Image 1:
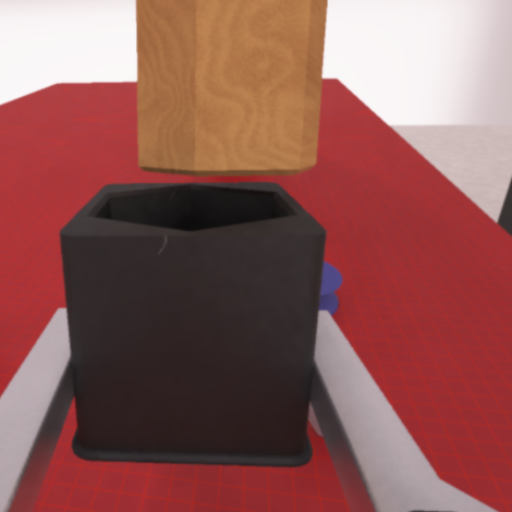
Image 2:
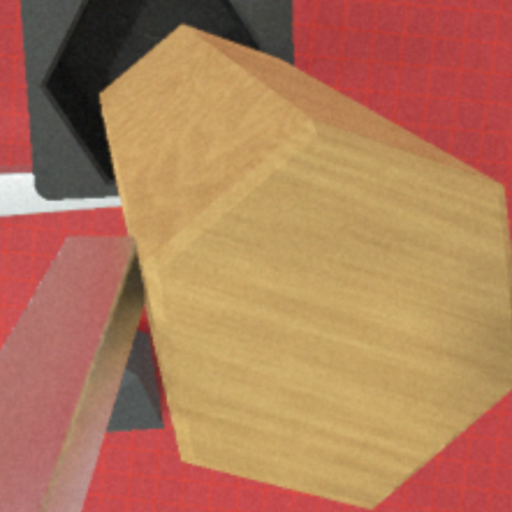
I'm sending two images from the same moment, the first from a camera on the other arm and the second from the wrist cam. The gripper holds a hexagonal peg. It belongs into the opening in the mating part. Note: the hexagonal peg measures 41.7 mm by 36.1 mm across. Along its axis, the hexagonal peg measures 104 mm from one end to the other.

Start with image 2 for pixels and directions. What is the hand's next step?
Tilt the hexagonal peg's tail end 5 deg to the left, pivoting on its tip. Roll it 22 deg anticlockwise, as seen from its tail end. Move the hexagonal peg 0.0072 m to the left and 0.0085 m toward the top of the picture. Then slide it straight in.
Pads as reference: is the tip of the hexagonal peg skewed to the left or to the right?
Left
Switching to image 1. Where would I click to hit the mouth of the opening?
(190, 202)
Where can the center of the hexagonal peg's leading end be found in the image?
(228, 170)
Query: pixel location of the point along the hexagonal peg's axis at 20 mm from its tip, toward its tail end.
(230, 79)
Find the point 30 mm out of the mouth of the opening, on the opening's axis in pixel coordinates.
(190, 57)
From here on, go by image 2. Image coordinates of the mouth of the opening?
(161, 80)
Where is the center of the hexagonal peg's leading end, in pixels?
(199, 127)
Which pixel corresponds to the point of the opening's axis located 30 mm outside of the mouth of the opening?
(165, 105)
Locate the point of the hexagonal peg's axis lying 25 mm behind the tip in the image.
(219, 154)
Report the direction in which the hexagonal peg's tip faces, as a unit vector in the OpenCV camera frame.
[-0.17, -0.18, 0.97]
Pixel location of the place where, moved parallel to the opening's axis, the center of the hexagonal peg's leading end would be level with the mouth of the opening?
(198, 121)
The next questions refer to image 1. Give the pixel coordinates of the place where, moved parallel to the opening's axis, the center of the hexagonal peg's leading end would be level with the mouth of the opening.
(227, 196)
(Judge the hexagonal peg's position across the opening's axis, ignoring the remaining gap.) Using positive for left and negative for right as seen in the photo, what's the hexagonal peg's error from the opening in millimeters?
-8.5 mm
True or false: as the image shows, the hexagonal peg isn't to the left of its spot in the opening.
True
